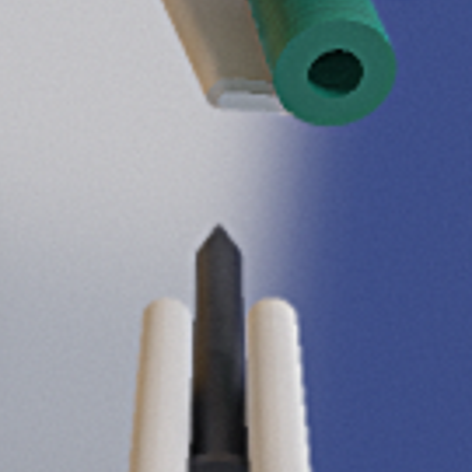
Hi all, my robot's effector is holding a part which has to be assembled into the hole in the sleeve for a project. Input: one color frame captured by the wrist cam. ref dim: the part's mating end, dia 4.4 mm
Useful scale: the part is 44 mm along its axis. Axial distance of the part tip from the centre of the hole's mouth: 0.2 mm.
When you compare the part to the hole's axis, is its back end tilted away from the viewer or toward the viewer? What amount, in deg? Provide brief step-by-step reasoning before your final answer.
Tip at (218, 226)
30 mm back along its center line: (218, 403)
If it were straight, that would be at (267, 451)
The difference has a component of 54.0 px toward the viewer
At about 9.45 px/mm, that's 54.0 / 9.45 = 5.7 mm
Its back end leans asin(5.7 / 30) = 11° that way, so its tip points away from the viewer
Answer: 11° toward
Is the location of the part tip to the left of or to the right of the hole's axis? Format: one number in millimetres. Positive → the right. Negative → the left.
-14.6
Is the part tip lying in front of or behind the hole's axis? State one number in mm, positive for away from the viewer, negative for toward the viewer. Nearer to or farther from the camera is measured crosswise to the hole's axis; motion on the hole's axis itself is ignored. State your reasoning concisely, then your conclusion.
Tip at (218, 226), hole at (335, 74)
Gap along the axis ≈ 0.2 mm
Pushed straight in, it lands at (218, 225)
Its miss has a component of 113.5 px away from the viewer
Scale that way ≈ 8.72 px/mm
Offset = 113.5 / 8.72 = 13.0 mm
Answer: 13.0
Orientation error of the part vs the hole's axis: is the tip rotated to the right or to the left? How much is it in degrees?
5° right
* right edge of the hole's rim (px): (362, 66)
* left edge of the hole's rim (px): (308, 81)
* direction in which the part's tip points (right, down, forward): [0.02, -0.31, 0.95]
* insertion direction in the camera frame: [-0.11, -0.46, 0.88]
